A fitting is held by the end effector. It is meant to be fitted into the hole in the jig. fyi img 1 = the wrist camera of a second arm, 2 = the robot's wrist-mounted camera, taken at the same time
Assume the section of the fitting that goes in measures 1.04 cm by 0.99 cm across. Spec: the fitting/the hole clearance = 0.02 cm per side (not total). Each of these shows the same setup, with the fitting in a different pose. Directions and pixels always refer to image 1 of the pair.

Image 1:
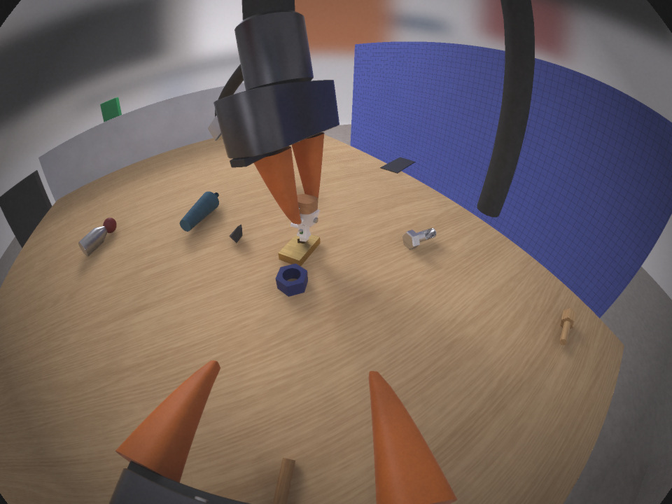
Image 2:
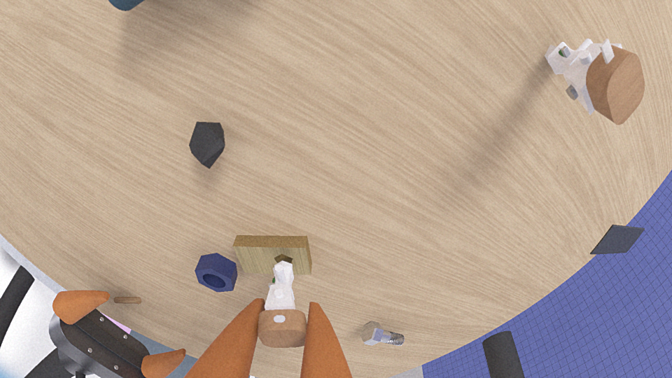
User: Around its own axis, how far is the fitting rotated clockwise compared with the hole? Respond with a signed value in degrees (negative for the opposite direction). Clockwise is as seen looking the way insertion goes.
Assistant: 2
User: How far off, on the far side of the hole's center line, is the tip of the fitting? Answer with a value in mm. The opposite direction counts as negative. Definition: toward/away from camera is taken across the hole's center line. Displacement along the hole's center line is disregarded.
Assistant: -1.3
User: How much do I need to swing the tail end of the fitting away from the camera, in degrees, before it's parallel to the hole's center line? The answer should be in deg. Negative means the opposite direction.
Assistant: -6
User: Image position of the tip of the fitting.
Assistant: (303, 239)
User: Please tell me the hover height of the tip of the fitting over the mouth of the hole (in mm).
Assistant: 2.4

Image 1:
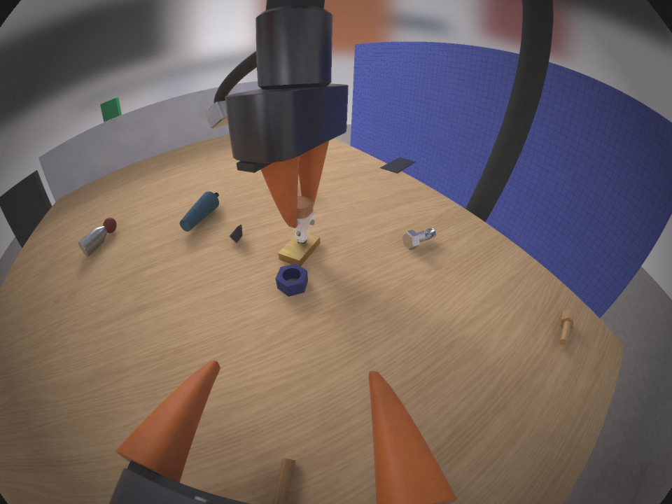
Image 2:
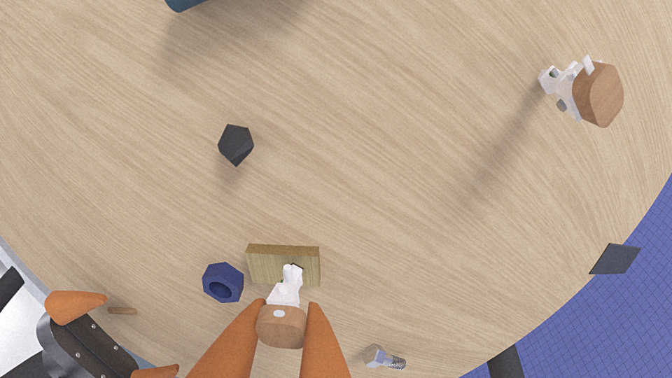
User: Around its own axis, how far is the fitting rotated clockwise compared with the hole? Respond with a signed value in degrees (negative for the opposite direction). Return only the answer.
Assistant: 0
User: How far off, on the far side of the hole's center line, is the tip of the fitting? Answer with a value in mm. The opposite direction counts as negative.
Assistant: 0.0
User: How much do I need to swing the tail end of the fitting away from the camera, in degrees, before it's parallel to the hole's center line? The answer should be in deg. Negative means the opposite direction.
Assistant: 0
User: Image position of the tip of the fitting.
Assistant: (301, 240)
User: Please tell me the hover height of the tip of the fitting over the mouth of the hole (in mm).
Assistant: 0.6

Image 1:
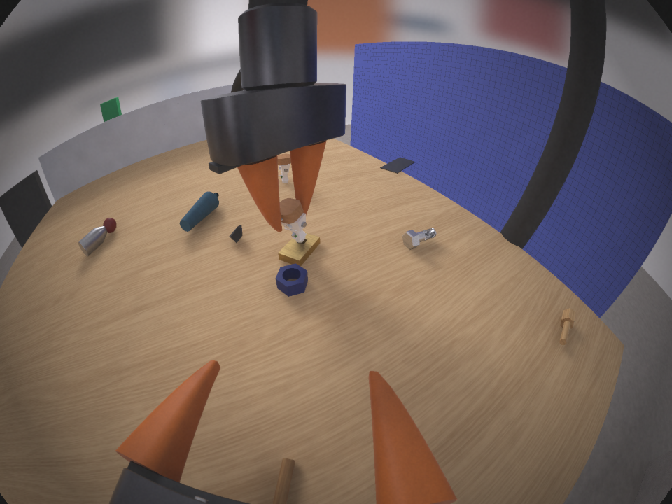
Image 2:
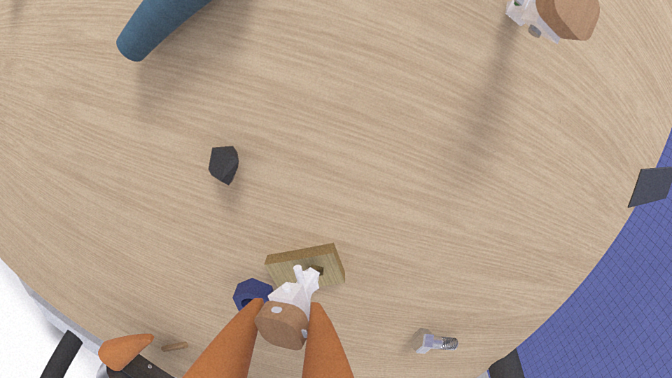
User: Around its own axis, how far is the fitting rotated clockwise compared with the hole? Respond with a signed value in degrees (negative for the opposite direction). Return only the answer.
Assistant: 7
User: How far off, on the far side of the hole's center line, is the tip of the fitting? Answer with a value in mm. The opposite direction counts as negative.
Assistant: -1.1
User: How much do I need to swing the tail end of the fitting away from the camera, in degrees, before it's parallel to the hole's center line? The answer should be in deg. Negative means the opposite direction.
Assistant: 7
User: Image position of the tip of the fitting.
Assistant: (300, 239)
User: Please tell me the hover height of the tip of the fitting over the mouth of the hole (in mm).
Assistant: 2.5

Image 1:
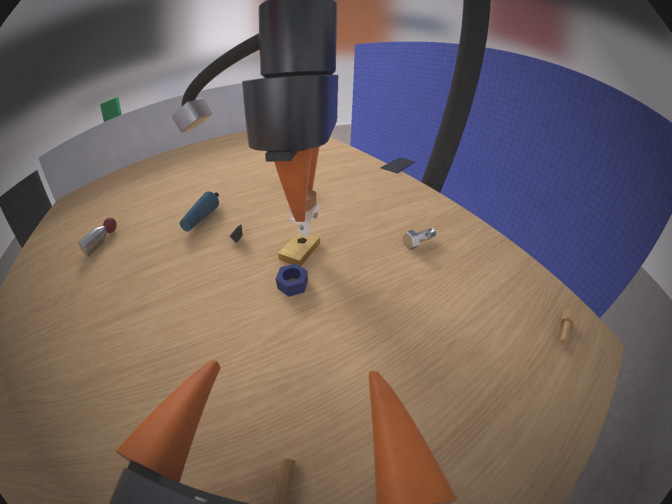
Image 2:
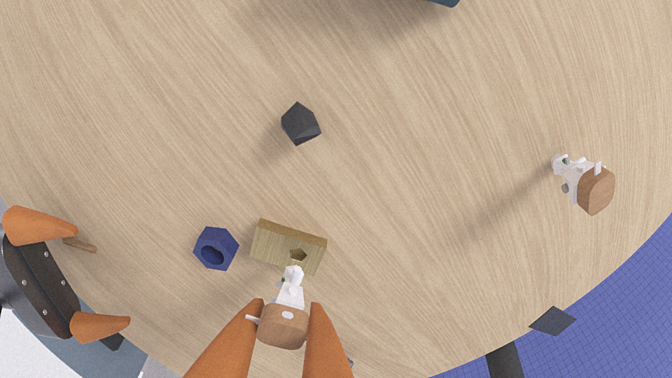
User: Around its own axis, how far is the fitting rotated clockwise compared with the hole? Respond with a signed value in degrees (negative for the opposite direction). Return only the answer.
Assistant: -1
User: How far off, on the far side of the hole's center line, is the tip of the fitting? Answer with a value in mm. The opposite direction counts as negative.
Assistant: -2.2
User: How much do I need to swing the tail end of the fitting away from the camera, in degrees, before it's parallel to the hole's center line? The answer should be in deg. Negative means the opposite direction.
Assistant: 0
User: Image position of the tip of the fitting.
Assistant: (304, 234)
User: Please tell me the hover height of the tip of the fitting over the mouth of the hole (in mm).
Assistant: 9.9

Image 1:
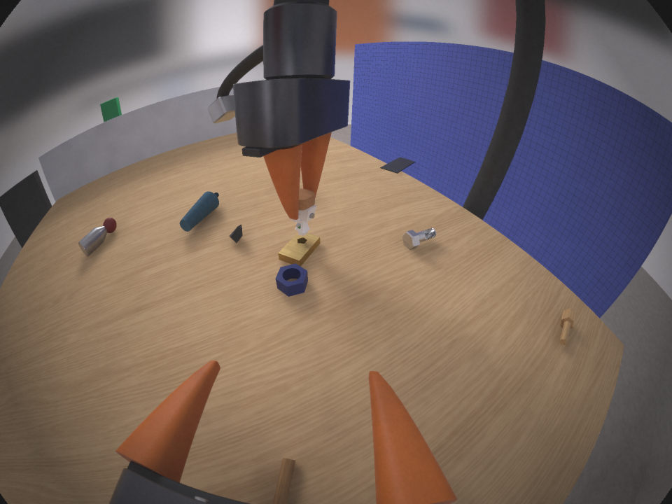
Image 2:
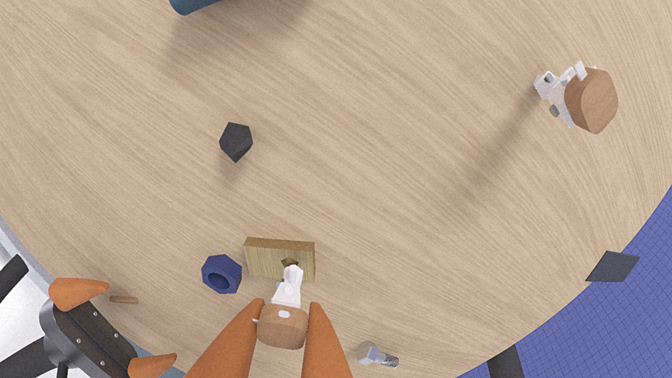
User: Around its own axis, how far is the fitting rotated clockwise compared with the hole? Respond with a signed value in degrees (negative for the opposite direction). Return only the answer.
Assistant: 10
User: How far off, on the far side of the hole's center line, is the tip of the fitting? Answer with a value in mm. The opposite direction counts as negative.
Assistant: 3.9
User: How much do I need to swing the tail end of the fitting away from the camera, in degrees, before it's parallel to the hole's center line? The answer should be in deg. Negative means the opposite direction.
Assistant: -2
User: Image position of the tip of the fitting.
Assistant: (302, 233)
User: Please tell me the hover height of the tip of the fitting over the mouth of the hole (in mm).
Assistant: 6.6

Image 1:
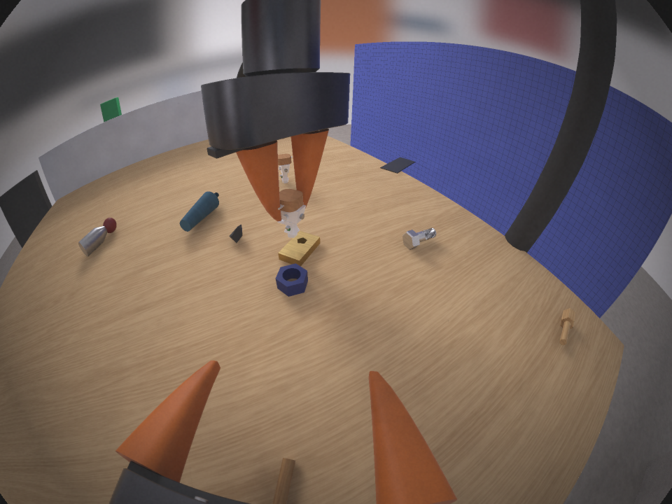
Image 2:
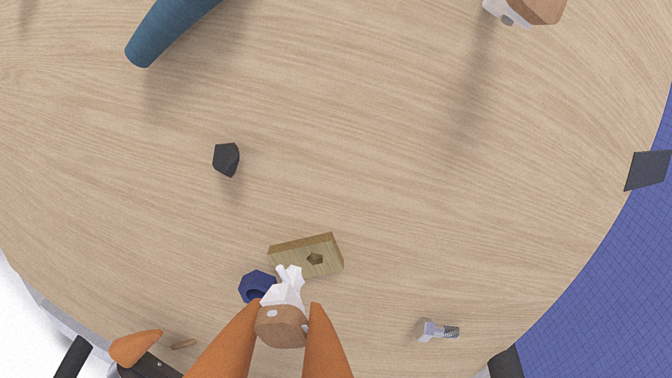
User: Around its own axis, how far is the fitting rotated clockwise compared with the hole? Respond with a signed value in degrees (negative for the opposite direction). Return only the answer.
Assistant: 1
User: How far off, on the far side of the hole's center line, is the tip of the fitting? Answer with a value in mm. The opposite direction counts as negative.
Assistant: -5.6
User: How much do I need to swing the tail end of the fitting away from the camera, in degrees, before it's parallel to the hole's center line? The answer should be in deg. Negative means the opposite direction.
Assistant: 0
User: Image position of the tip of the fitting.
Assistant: (292, 235)
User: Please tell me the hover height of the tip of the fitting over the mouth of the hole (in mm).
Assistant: 12.1
